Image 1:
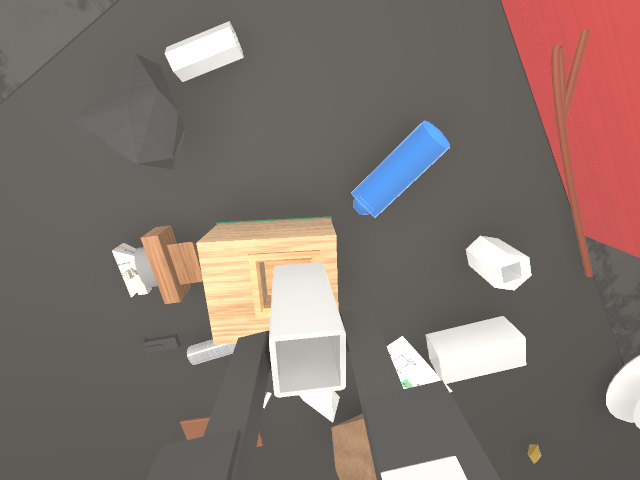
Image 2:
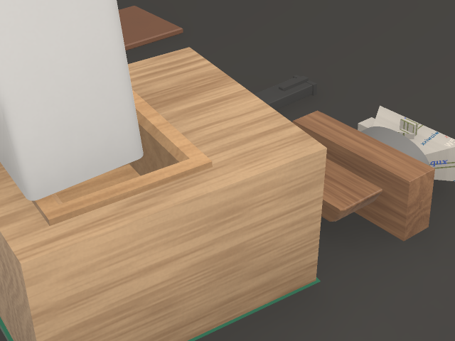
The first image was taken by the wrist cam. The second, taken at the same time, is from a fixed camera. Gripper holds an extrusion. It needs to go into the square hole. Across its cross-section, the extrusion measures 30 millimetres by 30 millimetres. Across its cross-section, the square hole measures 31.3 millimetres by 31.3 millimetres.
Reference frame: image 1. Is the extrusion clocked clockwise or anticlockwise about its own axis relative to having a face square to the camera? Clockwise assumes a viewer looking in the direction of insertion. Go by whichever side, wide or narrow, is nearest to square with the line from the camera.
Clockwise
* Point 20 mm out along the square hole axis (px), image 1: (284, 301)
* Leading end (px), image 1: (299, 286)
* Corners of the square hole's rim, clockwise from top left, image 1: (258, 263), (310, 260), (313, 306), (263, 309)

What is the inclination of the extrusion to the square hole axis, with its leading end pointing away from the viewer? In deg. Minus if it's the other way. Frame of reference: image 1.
-1
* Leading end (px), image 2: (65, 150)
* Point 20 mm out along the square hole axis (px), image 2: (87, 77)

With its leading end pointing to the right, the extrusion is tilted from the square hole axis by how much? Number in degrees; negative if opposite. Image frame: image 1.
-4

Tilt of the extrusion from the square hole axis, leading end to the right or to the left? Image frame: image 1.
Left
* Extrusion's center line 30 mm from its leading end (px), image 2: (39, 41)
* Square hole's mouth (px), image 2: (96, 147)
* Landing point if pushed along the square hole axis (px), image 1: (299, 285)
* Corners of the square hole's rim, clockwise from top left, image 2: (15, 137), (123, 104), (180, 157), (62, 198)
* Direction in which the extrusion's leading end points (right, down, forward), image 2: [0.08, 0.81, 0.58]
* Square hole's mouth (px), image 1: (286, 285)
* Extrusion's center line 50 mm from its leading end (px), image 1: (305, 337)
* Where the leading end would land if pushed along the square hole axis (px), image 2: (66, 156)

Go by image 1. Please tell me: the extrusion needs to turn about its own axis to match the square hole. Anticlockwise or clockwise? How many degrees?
Anticlockwise, 1°

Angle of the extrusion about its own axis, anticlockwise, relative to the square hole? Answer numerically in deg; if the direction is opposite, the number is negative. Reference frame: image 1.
-1

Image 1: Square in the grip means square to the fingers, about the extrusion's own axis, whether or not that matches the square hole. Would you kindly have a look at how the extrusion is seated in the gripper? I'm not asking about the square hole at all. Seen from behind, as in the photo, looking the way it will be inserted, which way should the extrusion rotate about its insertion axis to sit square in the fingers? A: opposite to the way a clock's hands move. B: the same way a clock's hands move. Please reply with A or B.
A

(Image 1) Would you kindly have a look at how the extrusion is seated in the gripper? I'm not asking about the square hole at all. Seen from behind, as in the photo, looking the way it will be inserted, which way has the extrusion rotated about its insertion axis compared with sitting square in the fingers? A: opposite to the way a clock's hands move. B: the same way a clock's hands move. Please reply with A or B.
B
